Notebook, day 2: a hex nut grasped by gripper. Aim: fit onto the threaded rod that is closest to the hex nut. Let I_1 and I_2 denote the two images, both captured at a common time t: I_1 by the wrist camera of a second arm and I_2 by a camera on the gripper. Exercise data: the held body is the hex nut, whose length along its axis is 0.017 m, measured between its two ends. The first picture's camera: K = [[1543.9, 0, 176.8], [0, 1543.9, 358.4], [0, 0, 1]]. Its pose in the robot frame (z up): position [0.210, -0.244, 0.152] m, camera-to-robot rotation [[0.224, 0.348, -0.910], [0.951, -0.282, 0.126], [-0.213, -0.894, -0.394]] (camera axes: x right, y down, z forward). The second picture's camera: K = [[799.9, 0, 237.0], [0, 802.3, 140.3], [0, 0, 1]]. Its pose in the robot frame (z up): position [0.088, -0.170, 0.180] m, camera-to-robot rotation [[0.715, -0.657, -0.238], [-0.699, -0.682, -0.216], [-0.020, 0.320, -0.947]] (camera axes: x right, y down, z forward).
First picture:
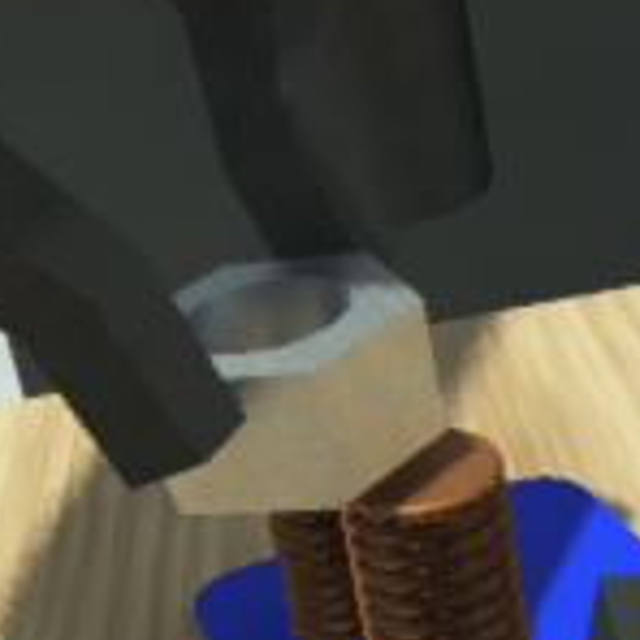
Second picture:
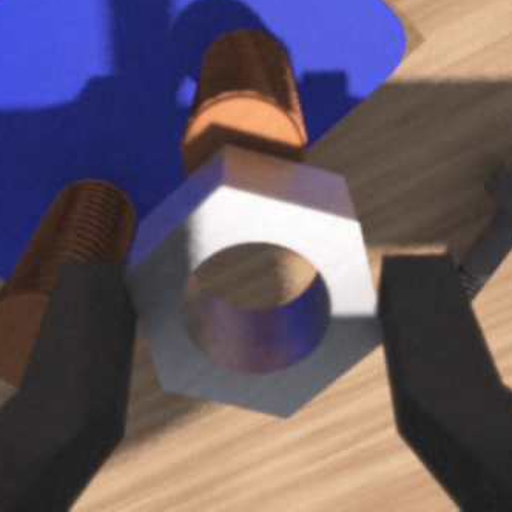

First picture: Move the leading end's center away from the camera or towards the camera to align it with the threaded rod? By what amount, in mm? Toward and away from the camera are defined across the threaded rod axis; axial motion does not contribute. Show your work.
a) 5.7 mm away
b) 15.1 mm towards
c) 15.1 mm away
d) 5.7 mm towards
The first picture: leading end at [292, 442], threaded rod at [417, 465]
The second picture: leading end at [255, 252], threaded rod at [242, 155]
Let g be the gap along the axis, d the offset away from the first picture's camera, and s the offset to the right in the first picture
s ≈ -13.9 mm
In the first picture it looks 5.0 mm out along the axis: 0.88 g + 0.48 d + 0.02 s = 5.0
In the second picture it looks 2.5 mm across the axis (right is positive): -0.85 d - 0.53 s = 2.5
Solving: g = 2.9 mm, d = 5.7 mm
=> d
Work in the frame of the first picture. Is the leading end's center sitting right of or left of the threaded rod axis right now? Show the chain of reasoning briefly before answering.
Leading end at [292, 442], threaded rod at [417, 465]
Gap along the axis ≈ 2.9 mm
Pushed straight on, it lands at [296, 463]
Its miss has a component of 118.1 px left
Scale that way ≈ 8.52 px/mm
Offset = 118.1 / 8.52 = 13.9 mm
=> left
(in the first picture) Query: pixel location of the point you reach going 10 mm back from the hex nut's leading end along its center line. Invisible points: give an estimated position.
[275, 368]
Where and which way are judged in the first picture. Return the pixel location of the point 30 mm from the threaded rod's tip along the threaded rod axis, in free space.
[375, 224]
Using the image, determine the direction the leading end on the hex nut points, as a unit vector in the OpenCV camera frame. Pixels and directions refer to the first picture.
[0.22, 0.89, 0.40]
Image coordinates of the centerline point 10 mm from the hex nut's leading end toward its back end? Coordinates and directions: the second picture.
[255, 284]
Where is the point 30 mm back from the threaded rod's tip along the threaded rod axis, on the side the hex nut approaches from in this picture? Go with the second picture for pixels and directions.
[239, 241]
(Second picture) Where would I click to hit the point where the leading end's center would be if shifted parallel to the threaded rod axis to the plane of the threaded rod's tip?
[255, 243]
